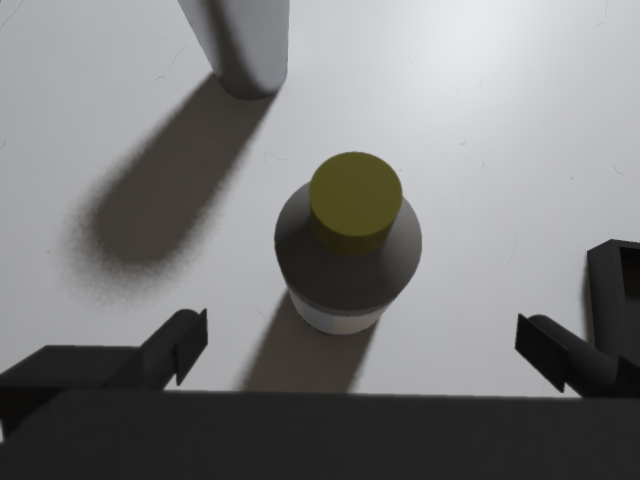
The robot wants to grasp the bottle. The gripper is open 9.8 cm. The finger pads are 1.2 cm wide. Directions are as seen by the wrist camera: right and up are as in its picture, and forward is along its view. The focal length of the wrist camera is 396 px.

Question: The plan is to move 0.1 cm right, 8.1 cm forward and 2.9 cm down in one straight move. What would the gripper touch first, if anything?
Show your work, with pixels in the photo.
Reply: Path of the gripper's tip: [361, 328] to [346, 349]
Height above the table: 10.7 cm to 2.0 cm
Nothing is in the way.
Answer: Nothing

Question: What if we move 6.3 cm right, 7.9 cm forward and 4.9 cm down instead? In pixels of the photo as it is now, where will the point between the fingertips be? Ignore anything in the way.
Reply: [467, 389]

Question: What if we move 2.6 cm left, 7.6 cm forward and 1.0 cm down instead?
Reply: [295, 314]

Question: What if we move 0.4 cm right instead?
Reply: [372, 328]

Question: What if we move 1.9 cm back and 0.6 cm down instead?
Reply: [368, 366]
